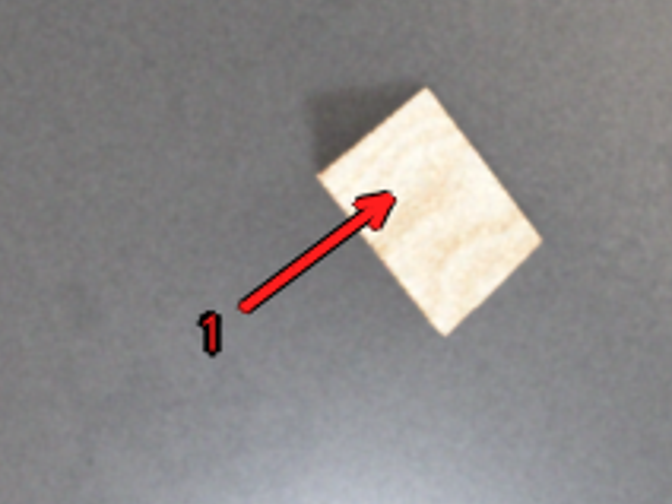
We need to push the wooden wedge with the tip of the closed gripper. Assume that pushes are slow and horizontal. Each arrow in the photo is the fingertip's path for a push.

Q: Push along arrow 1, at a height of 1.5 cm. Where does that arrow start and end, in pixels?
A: From (245, 307) to (387, 199)

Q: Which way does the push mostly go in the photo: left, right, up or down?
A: right

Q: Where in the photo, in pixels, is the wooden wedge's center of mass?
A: (418, 220)

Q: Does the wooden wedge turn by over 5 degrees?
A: Yes.
